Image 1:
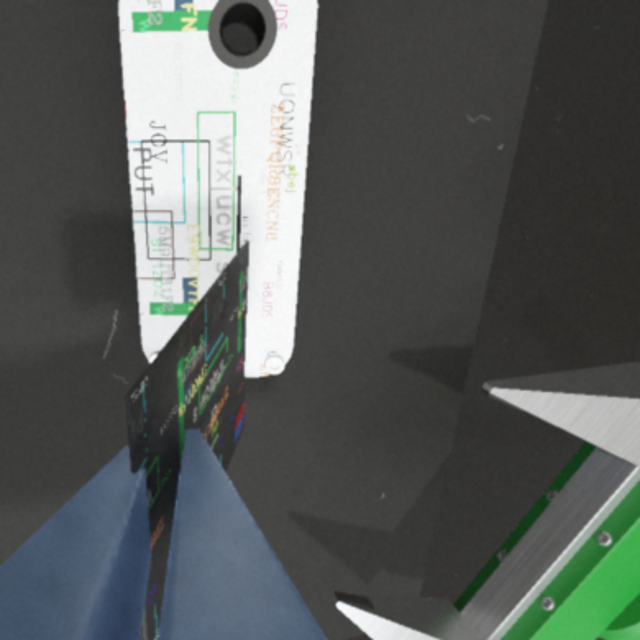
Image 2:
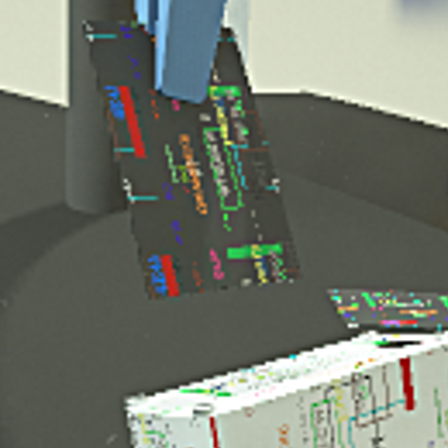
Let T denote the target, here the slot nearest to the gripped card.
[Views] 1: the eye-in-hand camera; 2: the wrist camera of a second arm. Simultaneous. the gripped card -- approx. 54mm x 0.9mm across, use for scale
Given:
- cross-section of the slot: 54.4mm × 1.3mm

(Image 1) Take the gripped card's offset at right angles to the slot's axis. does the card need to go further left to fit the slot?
yes
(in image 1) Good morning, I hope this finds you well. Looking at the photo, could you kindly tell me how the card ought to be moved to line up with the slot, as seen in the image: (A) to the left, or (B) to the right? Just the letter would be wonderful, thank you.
A
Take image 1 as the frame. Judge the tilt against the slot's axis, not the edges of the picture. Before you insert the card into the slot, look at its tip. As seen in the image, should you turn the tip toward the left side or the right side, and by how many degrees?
The left side, 10 degrees
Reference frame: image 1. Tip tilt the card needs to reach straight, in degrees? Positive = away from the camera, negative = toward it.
-3°
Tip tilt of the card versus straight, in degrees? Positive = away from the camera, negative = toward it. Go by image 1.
+3°
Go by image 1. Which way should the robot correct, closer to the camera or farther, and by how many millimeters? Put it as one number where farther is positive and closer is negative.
-9 mm
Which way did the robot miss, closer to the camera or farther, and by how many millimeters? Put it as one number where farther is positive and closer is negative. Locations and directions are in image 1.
+9 mm
